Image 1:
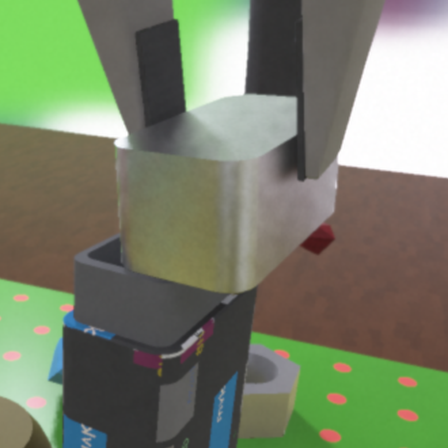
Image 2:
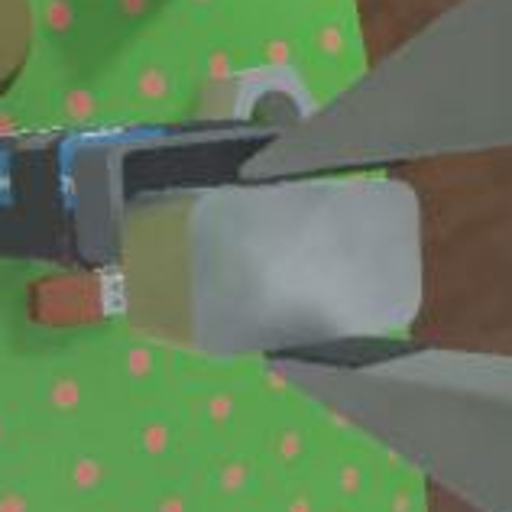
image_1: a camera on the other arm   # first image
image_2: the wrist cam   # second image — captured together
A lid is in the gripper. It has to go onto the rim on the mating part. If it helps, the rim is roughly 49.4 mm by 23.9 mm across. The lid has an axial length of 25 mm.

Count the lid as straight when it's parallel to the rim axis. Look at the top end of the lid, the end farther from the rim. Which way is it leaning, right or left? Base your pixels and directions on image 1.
Left

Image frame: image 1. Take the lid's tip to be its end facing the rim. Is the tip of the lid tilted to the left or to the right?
The tip is tilted to the right.

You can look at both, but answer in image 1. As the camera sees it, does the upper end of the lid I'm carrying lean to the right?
No

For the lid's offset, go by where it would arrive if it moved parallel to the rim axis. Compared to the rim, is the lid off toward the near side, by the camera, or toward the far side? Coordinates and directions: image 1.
Toward the near side, 2.3 mm.

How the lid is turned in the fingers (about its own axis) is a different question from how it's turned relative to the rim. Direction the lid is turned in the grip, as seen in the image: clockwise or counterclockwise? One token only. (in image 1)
clockwise

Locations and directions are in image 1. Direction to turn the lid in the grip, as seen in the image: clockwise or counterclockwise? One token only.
counterclockwise

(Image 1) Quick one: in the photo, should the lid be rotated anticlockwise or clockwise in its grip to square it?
It should be rotated anticlockwise in its grip.

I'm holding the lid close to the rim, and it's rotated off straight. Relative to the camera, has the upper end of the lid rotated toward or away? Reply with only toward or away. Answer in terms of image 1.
toward

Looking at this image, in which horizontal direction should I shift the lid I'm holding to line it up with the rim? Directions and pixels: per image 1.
To the left.

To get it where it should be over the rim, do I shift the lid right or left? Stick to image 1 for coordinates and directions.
left

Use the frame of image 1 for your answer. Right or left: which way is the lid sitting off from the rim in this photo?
right

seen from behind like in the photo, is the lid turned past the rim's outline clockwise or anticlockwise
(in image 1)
clockwise
